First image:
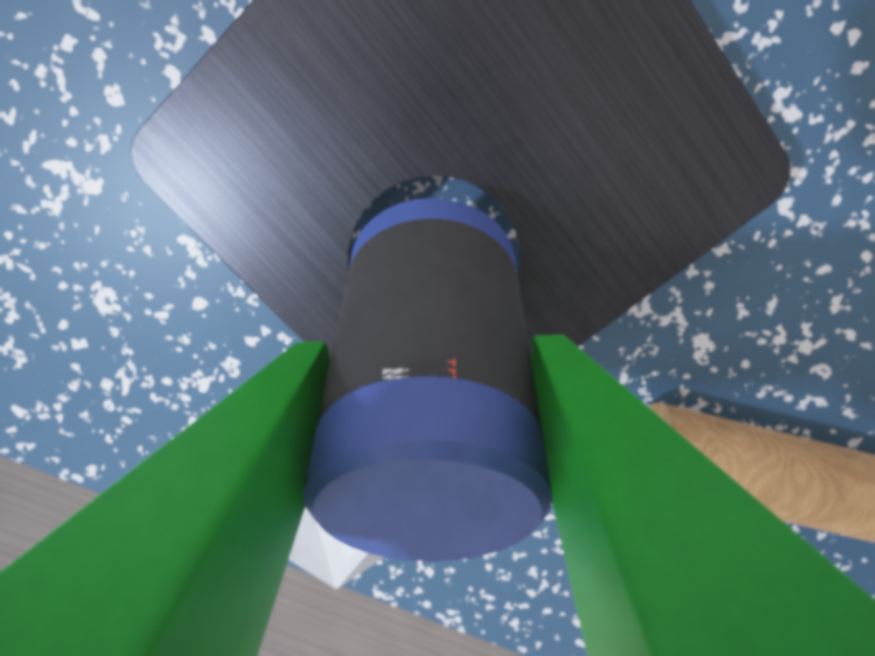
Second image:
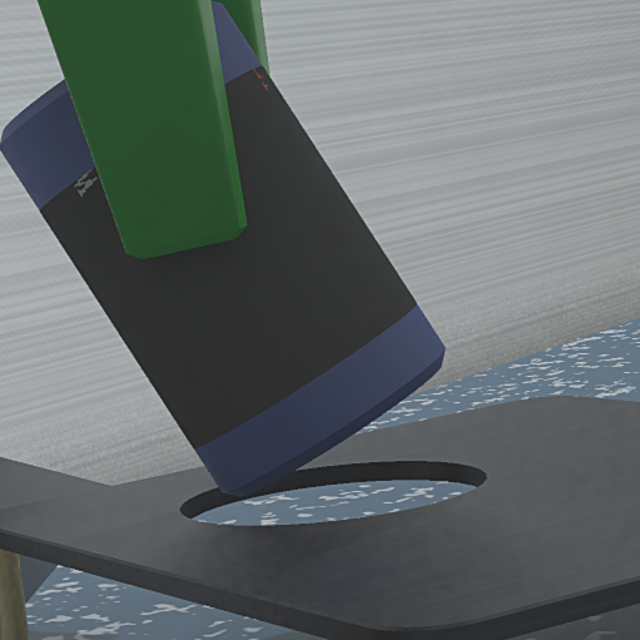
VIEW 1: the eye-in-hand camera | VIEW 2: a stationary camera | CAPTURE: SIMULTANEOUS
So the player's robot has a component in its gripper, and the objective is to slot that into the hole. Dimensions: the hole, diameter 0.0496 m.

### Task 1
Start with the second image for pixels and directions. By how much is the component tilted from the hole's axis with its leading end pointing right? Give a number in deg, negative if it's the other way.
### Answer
+26
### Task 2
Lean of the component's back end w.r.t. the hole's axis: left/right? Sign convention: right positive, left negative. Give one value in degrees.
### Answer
-26
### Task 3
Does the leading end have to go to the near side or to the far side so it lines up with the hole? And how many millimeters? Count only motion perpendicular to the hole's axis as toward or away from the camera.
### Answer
Far side, 0.6 mm
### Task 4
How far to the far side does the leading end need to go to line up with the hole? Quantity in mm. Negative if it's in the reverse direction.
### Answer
+0.6
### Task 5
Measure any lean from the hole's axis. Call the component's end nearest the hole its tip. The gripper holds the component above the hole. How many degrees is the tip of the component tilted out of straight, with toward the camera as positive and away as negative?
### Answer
+3°
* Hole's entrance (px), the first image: (434, 266)
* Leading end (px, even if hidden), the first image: (433, 265)
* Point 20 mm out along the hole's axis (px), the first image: (430, 283)
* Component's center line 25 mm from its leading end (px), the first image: (431, 332)
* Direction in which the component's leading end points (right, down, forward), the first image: [0.01, -0.71, 0.70]
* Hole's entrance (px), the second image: (332, 491)
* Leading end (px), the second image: (339, 429)
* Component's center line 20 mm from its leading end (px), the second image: (271, 325)
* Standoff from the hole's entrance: 9.9 mm
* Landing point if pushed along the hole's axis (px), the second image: (346, 490)
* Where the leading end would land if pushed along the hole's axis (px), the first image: (434, 257)
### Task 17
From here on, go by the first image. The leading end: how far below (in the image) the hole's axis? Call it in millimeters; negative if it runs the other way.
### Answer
-2.4
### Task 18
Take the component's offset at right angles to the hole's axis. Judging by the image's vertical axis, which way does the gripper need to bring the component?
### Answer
Down
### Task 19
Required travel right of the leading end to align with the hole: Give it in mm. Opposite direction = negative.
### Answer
-0.2
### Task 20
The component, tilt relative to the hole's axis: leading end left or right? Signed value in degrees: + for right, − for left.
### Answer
-1
